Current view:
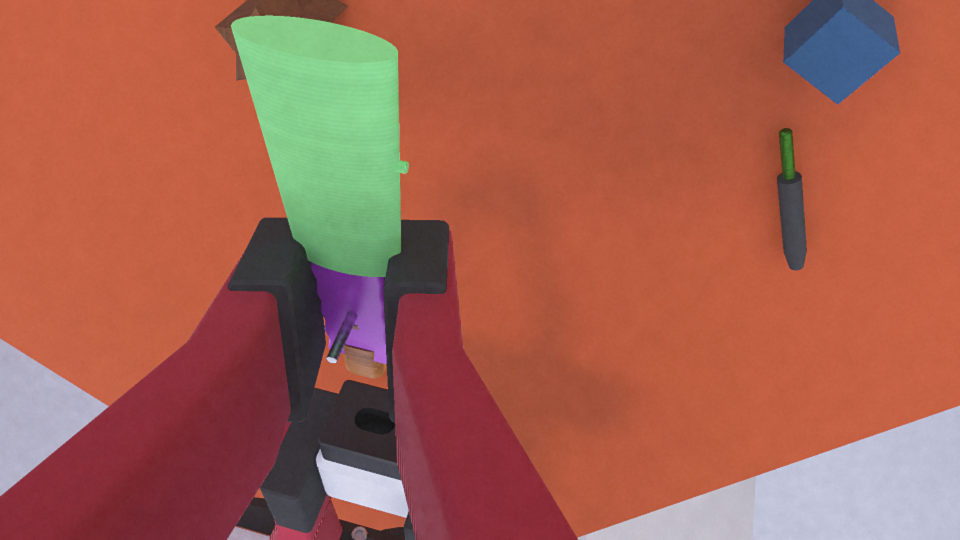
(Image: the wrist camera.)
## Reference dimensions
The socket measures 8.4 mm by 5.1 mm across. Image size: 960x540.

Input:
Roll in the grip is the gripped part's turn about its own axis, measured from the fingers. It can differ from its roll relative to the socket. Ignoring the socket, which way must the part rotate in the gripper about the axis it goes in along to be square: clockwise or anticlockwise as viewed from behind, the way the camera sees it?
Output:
anticlockwise

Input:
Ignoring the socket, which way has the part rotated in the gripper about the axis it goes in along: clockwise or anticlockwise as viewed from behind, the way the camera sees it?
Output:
clockwise
